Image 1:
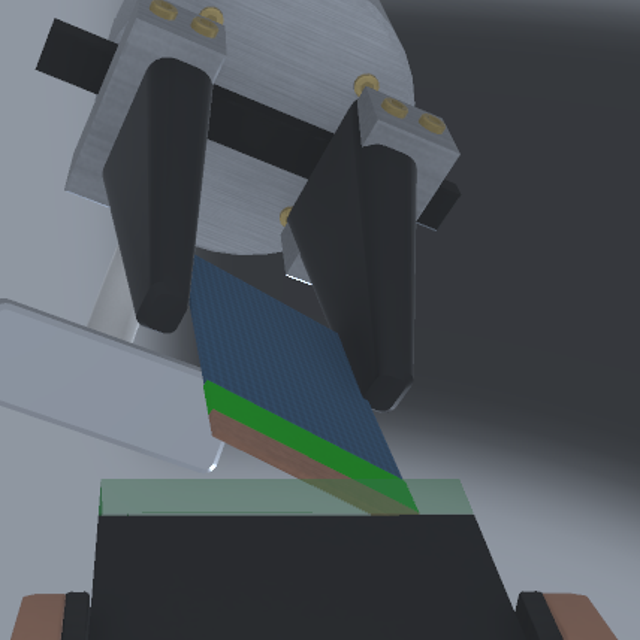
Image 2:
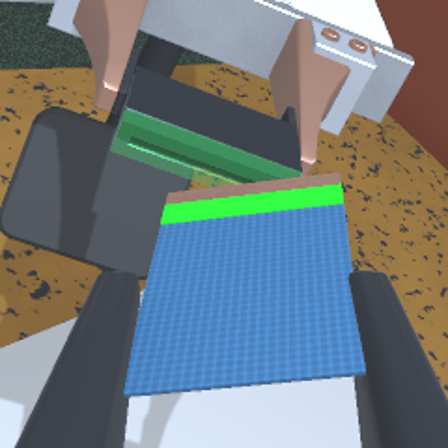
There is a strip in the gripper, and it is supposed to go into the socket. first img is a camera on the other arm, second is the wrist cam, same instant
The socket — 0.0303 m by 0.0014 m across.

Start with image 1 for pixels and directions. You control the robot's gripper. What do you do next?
Swing the strip's rear end 4 degrees to the right, pivoting on its tip. Roll it 32 degrees clockwise, as seen from its rear end. Shift the strip 5.2 mm to the left and 6.8 mm toward the viewer. Then slide it straight in.
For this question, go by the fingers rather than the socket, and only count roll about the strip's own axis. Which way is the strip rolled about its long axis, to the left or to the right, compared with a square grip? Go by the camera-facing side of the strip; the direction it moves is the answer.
right
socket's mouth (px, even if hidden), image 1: [278, 505]
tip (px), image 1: [324, 487]
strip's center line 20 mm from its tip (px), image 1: [292, 389]
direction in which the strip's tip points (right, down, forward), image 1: [0.06, 0.44, -0.90]
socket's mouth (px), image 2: [208, 169]
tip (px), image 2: [253, 185]
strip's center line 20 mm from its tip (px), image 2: [249, 252]
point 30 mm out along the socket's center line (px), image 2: [200, 273]
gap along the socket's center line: 9.3 mm
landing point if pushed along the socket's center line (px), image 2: [252, 157]
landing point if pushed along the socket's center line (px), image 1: [338, 546]
